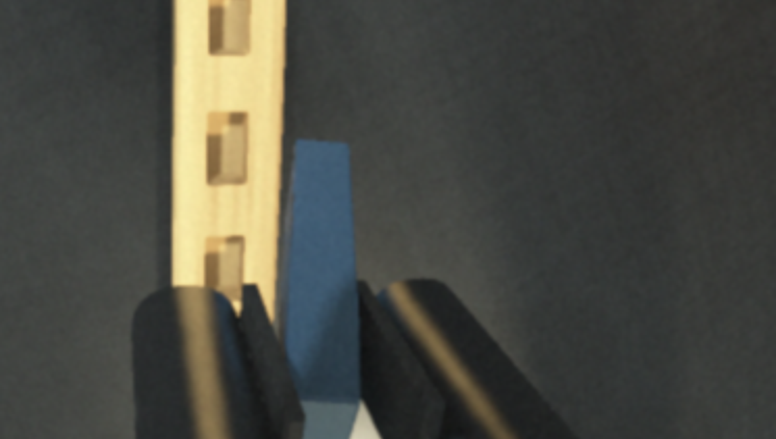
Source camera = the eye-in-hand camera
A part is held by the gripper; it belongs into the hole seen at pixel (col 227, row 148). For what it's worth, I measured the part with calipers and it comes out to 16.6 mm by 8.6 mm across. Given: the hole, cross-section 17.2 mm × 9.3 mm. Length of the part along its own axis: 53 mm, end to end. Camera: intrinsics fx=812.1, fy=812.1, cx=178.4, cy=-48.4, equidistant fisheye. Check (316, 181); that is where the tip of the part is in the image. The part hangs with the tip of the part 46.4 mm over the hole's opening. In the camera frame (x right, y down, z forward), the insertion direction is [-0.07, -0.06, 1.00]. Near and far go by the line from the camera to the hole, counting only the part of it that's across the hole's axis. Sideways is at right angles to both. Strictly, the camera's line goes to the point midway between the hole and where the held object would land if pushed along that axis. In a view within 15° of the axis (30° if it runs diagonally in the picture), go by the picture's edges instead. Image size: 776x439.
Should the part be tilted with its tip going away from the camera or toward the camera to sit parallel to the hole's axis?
away
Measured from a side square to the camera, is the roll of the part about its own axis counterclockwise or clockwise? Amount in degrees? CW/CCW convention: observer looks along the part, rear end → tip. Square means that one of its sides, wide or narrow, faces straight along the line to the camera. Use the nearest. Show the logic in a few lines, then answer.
Across its tip, its midline runs from (293, 179) to (339, 183)
Square to the camera, that would run from (293, 182) to (339, 181)
So it's rolled about 7° clockwise
So: clockwise, 7°
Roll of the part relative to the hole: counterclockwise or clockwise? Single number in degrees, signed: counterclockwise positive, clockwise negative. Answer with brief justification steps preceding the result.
Across its tip, its midline runs from (293, 179) to (339, 183)
Matched to the hole, that would run from (293, 180) to (339, 183)
So it's rolled about 2° clockwise
So: -2
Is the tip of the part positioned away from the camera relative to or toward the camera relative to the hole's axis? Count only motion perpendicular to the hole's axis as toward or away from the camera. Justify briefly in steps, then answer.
Tip at (316, 181), hole at (227, 148)
Gap along the axis ≈ 46.4 mm
Pushed straight in, it lands at (267, 111)
Its miss has a component of 13.7 px toward the camera
Scale that way ≈ 4.31 px/mm
Offset = 13.7 / 4.31 = 3.2 mm
So: toward
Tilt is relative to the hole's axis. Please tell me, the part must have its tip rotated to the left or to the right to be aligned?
To the left.
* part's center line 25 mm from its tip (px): (315, 283)
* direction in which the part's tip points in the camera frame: [0.15, -0.33, 0.93]
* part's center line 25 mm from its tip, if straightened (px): (358, 241)
